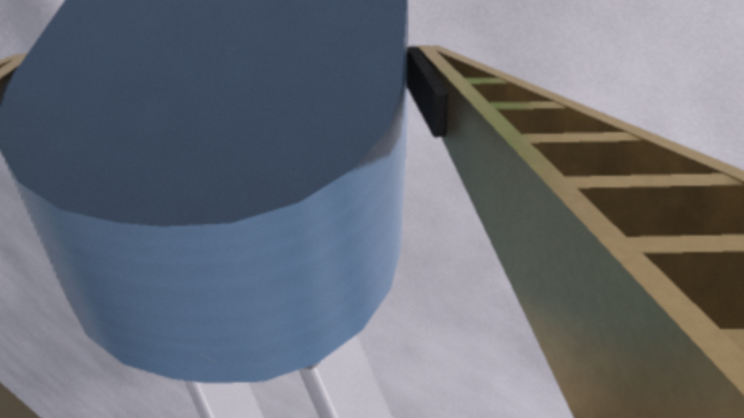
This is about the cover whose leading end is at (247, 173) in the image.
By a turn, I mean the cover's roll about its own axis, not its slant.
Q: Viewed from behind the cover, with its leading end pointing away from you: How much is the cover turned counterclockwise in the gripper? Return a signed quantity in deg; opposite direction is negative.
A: -11

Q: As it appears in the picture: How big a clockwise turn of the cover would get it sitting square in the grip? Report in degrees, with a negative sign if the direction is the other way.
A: -11
